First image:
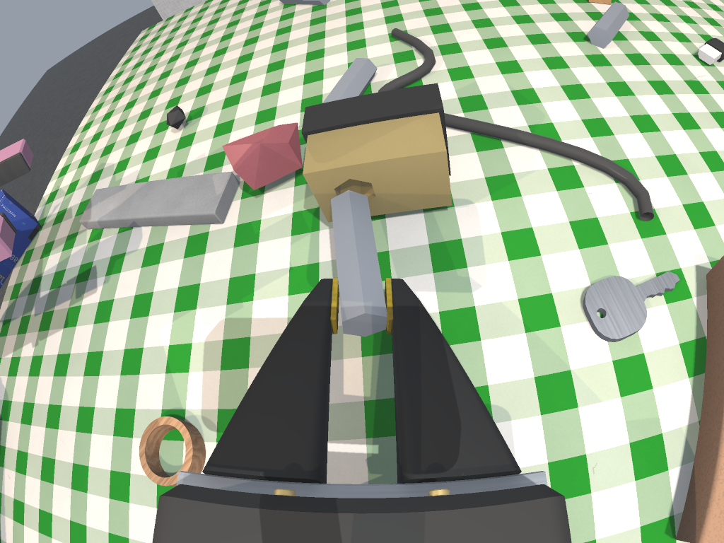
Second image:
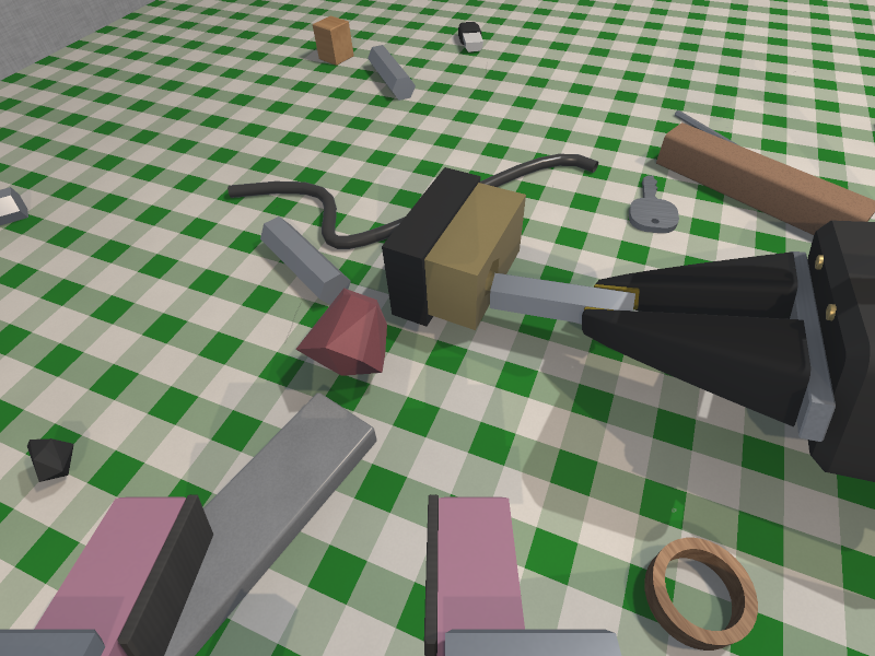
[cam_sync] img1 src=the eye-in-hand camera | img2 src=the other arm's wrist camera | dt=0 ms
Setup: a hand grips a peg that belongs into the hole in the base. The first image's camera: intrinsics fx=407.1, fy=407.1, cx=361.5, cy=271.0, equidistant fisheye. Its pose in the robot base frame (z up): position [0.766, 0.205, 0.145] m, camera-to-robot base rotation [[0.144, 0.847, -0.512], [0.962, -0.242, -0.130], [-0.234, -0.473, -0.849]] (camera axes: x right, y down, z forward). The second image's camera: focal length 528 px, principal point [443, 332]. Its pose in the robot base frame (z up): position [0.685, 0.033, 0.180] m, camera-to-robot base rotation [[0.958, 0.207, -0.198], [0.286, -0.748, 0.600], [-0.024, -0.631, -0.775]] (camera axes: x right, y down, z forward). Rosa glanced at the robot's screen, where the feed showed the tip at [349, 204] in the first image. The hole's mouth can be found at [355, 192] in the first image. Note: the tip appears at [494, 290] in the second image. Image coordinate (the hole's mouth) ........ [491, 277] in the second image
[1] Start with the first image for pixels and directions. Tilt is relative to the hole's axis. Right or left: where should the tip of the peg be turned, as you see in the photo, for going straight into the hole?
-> right
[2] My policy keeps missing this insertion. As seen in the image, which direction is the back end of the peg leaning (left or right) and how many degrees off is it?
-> Right, 6 degrees
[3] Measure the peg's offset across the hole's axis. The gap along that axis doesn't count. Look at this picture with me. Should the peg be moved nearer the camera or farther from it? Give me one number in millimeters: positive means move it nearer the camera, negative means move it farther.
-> +4.6 mm
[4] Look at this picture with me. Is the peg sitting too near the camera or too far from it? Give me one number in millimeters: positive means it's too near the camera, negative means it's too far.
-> -4.6 mm
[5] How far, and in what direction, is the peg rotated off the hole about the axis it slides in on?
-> 14 degrees clockwise
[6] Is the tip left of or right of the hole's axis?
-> Left
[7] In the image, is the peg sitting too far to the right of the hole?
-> No
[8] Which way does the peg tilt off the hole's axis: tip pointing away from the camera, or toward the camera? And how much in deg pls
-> 6° away
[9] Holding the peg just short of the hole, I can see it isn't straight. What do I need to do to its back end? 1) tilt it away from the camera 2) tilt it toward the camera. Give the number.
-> 1
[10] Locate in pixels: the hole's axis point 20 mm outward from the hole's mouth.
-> [354, 233]
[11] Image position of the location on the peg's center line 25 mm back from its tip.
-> [355, 253]
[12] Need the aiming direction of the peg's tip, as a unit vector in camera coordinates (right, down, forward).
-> [-0.11, -0.81, 0.57]
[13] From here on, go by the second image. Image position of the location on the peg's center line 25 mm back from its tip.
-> [554, 299]
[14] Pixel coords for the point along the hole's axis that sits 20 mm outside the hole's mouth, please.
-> [537, 291]
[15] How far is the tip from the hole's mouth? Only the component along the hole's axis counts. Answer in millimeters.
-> 2.6 mm
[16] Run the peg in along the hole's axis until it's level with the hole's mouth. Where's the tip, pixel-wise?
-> [488, 288]
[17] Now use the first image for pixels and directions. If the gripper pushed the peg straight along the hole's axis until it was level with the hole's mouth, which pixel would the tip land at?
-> [349, 199]
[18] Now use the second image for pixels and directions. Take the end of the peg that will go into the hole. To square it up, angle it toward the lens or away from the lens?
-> Away from the lens
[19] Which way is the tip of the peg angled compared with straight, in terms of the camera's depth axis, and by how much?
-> Toward the camera, 2°
